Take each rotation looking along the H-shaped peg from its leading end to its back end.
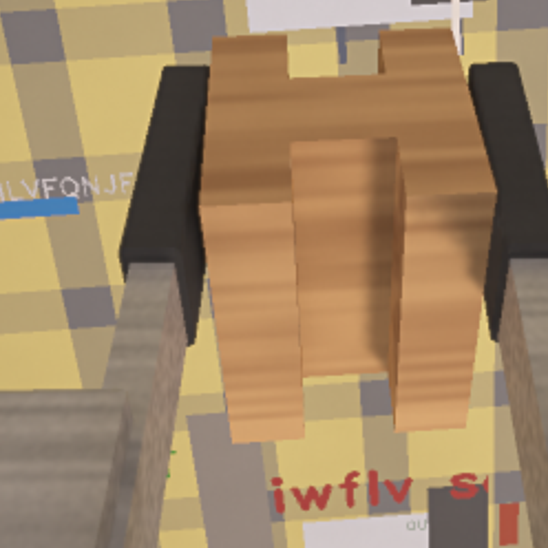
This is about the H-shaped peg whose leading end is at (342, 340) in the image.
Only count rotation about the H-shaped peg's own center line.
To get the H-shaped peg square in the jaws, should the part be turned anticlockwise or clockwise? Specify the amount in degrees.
Anticlockwise, 3°
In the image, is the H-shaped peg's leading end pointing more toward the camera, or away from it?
Away
